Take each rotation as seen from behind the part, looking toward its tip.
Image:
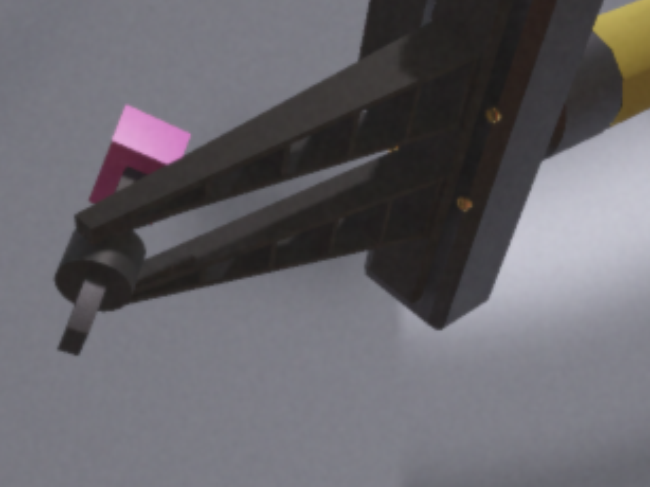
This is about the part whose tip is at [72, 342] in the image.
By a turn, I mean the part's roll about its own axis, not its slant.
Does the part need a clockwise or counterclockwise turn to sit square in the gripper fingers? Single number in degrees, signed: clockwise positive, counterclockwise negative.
+16.3
